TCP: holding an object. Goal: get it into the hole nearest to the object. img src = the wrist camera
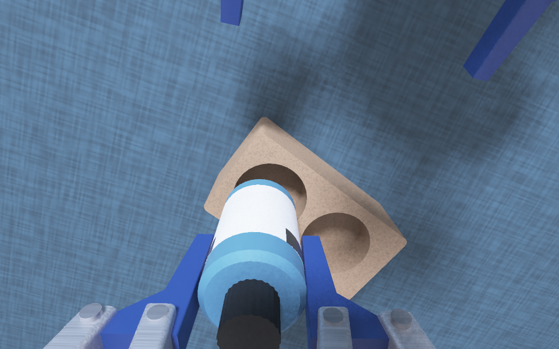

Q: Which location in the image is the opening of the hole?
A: (269, 198)

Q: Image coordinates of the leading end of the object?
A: (260, 210)

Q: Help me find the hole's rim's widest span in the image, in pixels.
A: 74

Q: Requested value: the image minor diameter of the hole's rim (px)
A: 67

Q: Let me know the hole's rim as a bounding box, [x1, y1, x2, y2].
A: [232, 163, 306, 231]

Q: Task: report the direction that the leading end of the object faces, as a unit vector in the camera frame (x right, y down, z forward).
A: [-0.02, -0.34, 0.94]

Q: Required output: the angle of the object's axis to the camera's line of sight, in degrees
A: 26

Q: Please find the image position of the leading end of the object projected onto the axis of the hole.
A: (269, 208)

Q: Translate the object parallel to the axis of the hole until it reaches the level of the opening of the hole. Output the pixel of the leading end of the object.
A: (261, 200)

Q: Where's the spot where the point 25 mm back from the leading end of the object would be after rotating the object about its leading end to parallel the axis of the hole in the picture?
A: (257, 242)

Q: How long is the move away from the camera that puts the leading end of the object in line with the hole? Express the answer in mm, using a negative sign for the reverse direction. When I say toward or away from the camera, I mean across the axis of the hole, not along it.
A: -1
